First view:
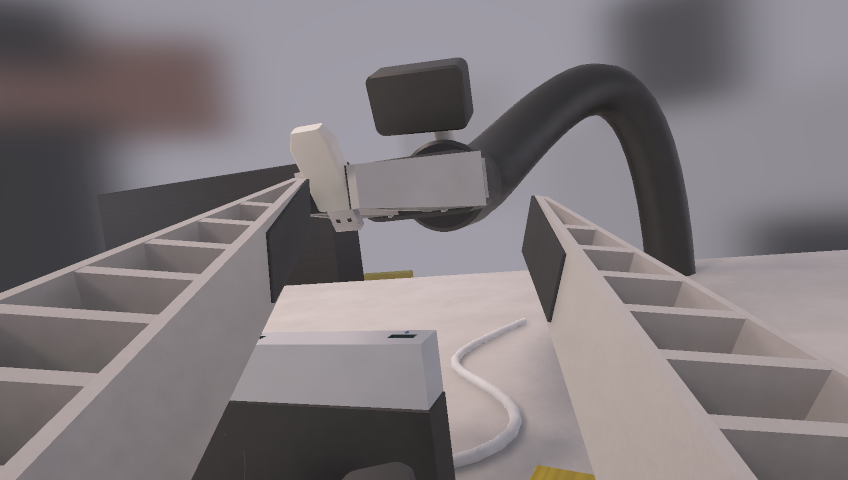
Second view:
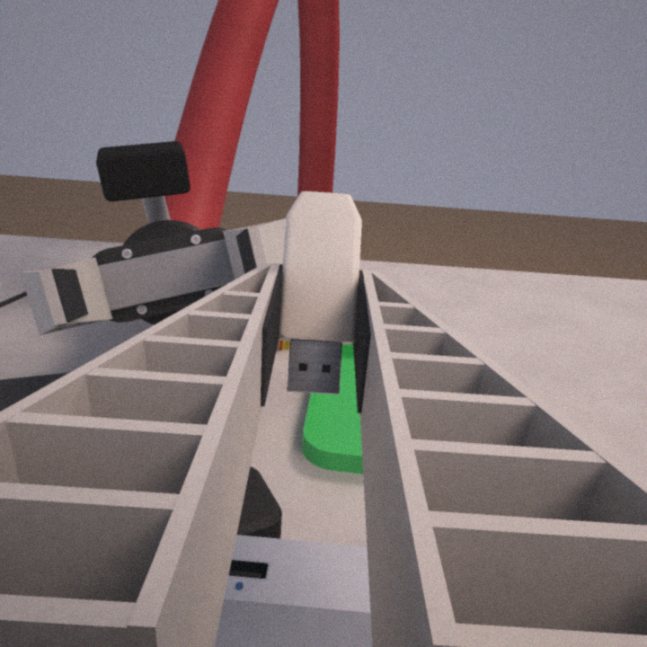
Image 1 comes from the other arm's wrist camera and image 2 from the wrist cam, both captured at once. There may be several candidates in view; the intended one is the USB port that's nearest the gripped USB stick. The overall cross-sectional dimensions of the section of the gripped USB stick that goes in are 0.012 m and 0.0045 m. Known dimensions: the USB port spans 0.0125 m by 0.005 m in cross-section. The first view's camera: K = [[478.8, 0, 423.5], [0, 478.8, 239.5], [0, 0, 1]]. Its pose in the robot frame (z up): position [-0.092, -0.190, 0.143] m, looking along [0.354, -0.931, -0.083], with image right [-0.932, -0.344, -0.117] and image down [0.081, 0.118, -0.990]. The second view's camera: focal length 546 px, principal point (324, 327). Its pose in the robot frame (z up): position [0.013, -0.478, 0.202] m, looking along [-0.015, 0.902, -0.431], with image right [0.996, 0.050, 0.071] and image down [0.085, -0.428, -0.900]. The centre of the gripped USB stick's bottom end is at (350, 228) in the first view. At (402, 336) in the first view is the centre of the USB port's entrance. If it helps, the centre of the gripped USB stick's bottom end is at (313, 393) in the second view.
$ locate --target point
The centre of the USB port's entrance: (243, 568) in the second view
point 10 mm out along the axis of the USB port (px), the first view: (399, 314)
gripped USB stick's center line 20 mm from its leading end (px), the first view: (333, 189)
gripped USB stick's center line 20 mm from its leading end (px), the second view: (318, 307)
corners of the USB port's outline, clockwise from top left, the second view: (221, 558), (268, 563), (265, 579), (217, 574)
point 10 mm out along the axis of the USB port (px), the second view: (243, 540)
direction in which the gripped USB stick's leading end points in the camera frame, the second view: [-0.06, 0.99, -0.12]
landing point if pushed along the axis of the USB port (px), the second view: (301, 550)
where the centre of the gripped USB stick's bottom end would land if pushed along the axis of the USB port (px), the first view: (365, 341)
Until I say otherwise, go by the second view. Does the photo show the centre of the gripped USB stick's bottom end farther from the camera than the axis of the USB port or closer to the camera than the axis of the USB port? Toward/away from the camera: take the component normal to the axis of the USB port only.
farther
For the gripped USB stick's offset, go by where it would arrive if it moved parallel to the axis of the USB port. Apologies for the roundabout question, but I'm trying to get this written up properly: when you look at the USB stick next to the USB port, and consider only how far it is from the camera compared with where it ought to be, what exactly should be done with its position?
Move it closer to the camera
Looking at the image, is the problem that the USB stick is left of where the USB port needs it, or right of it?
It's right of it.
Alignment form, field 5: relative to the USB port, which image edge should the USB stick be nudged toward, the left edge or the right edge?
Left edge
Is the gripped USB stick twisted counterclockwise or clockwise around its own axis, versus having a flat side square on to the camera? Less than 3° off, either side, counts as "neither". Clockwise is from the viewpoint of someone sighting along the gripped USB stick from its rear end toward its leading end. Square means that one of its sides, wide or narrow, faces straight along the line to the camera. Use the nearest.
neither
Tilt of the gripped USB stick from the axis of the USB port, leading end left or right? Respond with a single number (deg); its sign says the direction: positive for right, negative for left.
-2
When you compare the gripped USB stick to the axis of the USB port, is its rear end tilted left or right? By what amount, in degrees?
2° right
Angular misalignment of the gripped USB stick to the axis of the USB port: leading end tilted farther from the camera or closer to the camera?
closer
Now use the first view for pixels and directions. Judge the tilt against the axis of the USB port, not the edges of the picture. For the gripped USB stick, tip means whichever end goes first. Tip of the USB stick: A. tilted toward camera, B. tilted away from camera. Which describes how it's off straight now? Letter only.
B
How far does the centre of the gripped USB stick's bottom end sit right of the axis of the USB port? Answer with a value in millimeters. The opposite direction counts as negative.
-16
